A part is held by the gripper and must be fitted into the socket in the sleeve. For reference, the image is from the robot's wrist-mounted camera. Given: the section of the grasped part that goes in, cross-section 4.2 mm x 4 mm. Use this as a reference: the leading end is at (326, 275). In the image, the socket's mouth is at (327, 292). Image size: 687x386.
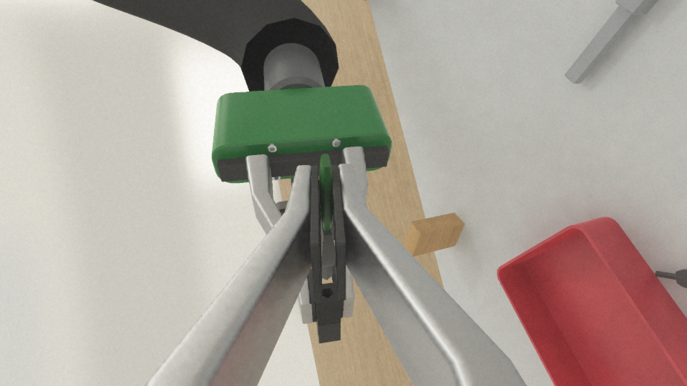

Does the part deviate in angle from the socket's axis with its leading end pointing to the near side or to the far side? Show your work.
If it were straight, the part would be seen about 38° from end-on
It's seen about 30° from end-on
Its tail end leans 38 - 30 = 8° to the near side, so its leading end points to the far side
So: Far side
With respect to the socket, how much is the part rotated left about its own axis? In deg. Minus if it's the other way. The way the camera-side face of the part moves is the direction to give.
0
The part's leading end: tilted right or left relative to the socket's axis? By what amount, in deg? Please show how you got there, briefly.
Leading end at (326, 275)
50 mm back along its center line: (326, 174)
If it were straight, that would be at (322, 158)
The difference has a component of 2.9 px right
At about 3.82 px/mm, that's 2.9 / 3.82 = 0.8 mm
Its tail end leans asin(0.8 / 50) = 1° that way, so its leading end points left
So: Left, 1°
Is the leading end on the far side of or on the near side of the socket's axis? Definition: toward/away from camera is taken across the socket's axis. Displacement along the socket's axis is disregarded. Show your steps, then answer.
Leading end at (326, 275), socket at (327, 292)
Gap along the axis ≈ 12.0 mm
Pushed straight in, it lands at (326, 295)
Its miss has a component of 2.3 px to the near side
Scale that way ≈ 2.25 px/mm
Offset = 2.3 / 2.25 = 1.0 mm
So: Near side
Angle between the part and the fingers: 76°
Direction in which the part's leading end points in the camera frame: [-0.04, 0.68, 0.74]
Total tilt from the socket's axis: 8°
